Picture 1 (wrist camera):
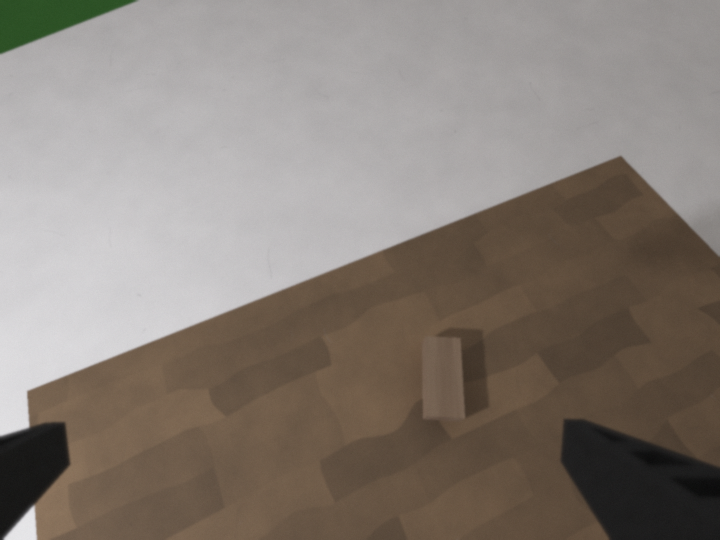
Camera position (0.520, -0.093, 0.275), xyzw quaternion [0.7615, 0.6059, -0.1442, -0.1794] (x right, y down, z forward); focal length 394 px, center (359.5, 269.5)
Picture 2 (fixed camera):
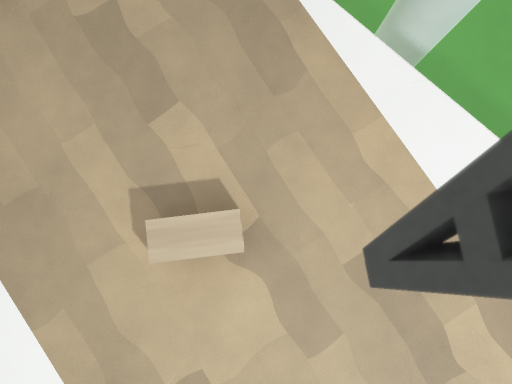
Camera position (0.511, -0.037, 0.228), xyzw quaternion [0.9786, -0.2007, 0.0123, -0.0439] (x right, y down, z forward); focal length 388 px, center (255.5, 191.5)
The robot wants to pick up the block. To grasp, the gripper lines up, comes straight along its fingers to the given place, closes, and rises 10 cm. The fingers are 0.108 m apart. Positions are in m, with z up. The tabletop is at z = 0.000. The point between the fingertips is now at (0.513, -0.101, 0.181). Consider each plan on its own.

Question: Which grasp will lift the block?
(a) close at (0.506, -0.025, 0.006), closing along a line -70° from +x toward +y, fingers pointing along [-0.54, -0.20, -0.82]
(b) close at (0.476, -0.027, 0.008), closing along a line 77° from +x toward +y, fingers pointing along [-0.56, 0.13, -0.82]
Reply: (b)
